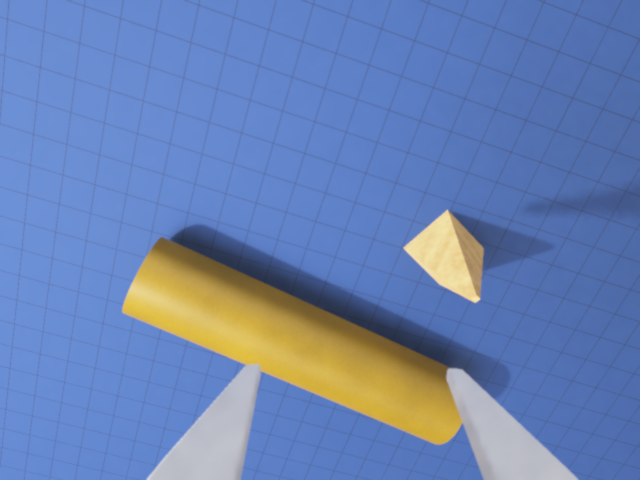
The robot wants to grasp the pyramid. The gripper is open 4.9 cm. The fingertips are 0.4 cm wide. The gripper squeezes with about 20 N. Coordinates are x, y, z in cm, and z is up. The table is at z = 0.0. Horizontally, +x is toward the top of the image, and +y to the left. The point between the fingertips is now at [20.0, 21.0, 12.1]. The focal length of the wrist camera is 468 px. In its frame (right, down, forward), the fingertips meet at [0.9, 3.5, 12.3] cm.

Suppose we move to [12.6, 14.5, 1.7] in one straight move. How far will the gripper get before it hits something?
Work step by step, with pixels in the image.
Path of the gripper's tip: [353, 371] to [459, 364]
Height above the table: 12.1 cm to 1.7 cm
After 12.4 cm, a finger hits the rod at [395, 368].
Answer: About 12.4 cm

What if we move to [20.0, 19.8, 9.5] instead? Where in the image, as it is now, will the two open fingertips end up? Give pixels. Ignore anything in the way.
[307, 318] and [463, 321]

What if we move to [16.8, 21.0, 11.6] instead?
[267, 449] and [432, 452]

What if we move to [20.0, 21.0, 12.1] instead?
[260, 370] and [446, 374]

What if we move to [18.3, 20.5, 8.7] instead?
[287, 351] and [430, 354]

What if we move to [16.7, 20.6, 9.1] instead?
[287, 397] and [428, 399]
